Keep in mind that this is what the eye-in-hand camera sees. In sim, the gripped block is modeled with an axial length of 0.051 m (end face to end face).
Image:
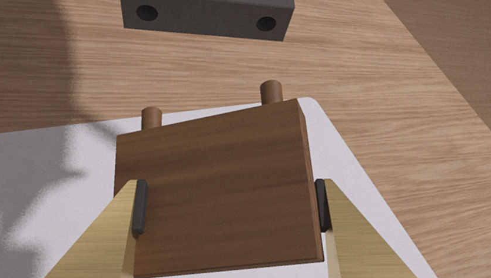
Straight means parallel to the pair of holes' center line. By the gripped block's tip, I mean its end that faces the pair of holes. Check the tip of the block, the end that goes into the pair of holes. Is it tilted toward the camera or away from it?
Toward the camera
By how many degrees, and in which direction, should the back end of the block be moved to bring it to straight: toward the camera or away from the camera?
7.5°, toward the camera
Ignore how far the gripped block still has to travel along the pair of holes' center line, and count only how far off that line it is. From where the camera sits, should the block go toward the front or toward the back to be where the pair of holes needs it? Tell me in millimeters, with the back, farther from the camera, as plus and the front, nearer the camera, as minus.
-5.0 mm
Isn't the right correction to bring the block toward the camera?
Yes
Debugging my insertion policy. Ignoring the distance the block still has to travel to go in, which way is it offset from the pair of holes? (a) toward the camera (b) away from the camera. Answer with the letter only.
b
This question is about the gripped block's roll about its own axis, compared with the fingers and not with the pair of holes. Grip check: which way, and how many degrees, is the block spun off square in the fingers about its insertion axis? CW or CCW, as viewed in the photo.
CCW 19.8°
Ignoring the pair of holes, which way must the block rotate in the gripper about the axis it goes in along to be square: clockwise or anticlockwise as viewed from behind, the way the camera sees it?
clockwise
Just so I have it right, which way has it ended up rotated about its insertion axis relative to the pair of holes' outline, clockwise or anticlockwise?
Anticlockwise
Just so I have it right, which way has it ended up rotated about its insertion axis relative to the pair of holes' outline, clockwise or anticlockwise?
Anticlockwise
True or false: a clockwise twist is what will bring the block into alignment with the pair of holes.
True
